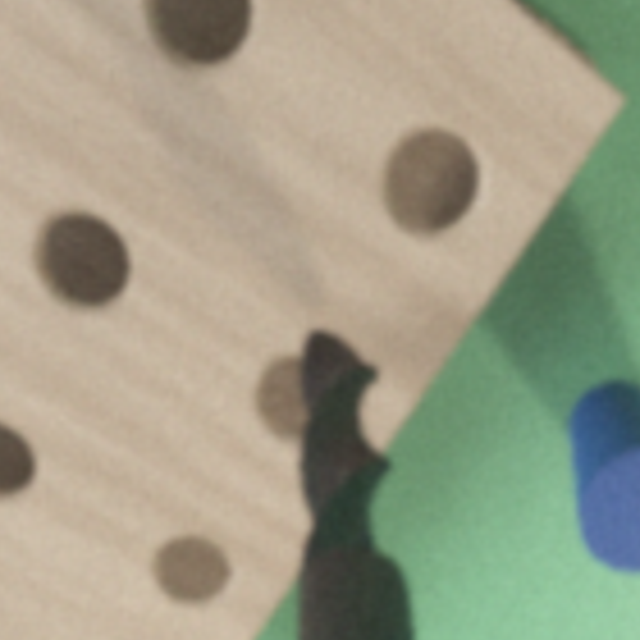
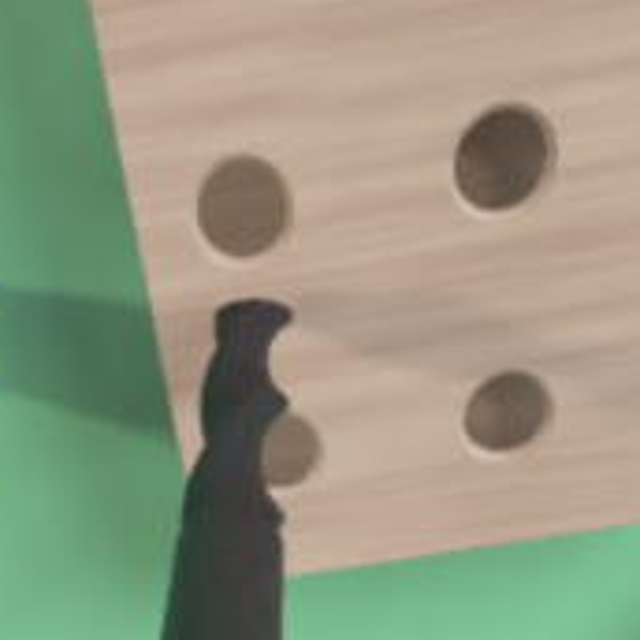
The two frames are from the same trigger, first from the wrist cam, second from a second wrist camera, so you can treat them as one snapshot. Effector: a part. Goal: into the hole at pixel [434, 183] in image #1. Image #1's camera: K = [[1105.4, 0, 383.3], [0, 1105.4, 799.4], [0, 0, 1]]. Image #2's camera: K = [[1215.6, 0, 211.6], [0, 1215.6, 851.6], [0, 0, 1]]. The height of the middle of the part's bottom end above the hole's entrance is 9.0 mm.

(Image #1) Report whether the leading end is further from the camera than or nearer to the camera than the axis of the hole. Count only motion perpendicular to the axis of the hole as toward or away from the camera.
further

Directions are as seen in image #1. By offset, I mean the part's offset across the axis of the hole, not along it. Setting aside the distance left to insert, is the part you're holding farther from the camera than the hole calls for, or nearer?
Farther

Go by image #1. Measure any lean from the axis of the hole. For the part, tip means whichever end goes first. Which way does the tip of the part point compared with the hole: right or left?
Left

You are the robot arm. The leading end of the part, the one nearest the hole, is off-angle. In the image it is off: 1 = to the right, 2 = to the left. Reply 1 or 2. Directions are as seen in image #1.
2

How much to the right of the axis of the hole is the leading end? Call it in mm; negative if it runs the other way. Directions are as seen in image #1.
-14.7

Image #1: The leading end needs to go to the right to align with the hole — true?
yes

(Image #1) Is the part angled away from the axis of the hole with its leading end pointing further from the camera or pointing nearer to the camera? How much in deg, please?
nearer, 1°

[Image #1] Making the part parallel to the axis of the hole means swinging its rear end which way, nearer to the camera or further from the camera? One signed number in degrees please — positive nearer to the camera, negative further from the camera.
1
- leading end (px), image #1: (338, 358)
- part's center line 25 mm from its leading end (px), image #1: (342, 425)
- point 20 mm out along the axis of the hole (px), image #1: (439, 218)
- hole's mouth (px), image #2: (277, 455)
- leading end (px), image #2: (253, 316)
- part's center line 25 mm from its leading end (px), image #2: (246, 385)
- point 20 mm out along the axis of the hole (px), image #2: (281, 510)
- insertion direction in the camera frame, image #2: [0.01, -0.68, 0.74]
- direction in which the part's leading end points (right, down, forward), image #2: [0.06, -0.69, 0.72]
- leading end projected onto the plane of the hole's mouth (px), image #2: (252, 296)
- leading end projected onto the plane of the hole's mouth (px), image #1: (340, 338)

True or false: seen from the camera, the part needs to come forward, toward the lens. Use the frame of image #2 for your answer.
False
